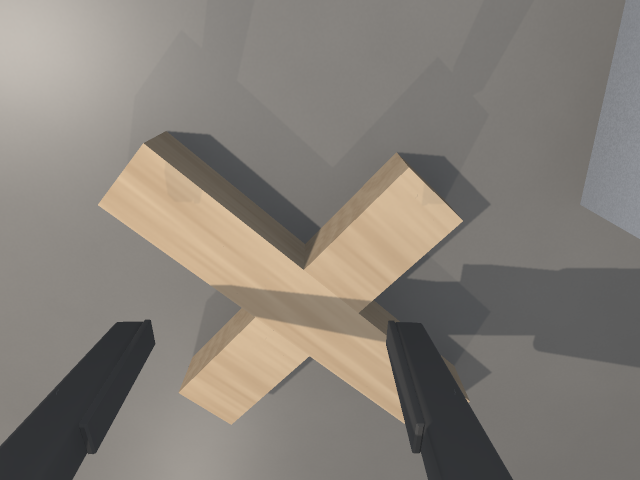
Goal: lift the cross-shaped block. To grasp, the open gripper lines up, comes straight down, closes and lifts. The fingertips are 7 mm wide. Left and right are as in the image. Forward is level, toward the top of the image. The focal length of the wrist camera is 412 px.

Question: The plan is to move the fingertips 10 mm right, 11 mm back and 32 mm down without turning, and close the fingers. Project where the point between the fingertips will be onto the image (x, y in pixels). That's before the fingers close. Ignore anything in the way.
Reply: (312, 296)

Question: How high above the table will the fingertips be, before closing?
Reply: 4 mm

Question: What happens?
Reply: It's held firmly, and lifts cleanly.

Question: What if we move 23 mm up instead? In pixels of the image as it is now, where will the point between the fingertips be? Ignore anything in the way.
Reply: (256, 408)

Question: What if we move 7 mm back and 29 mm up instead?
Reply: (256, 463)
